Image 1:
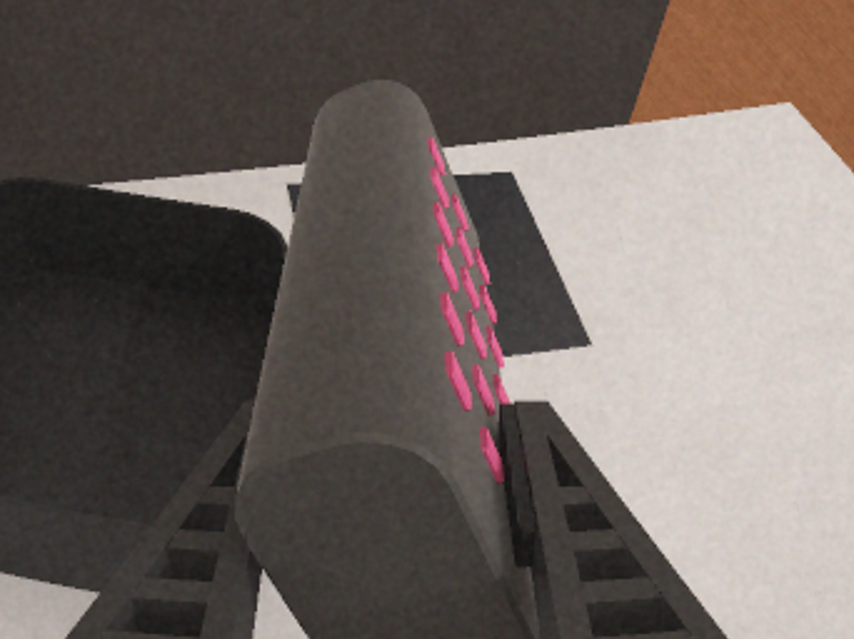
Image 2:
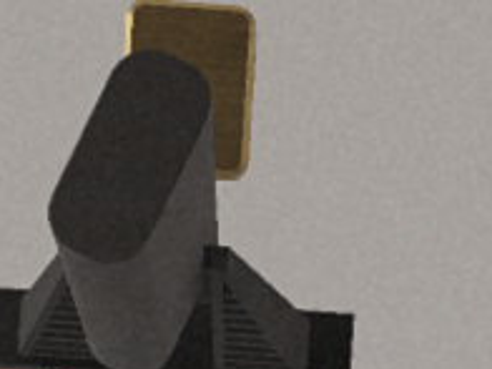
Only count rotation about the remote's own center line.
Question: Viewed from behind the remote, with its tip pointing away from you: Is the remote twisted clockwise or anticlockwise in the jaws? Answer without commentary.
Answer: Anticlockwise
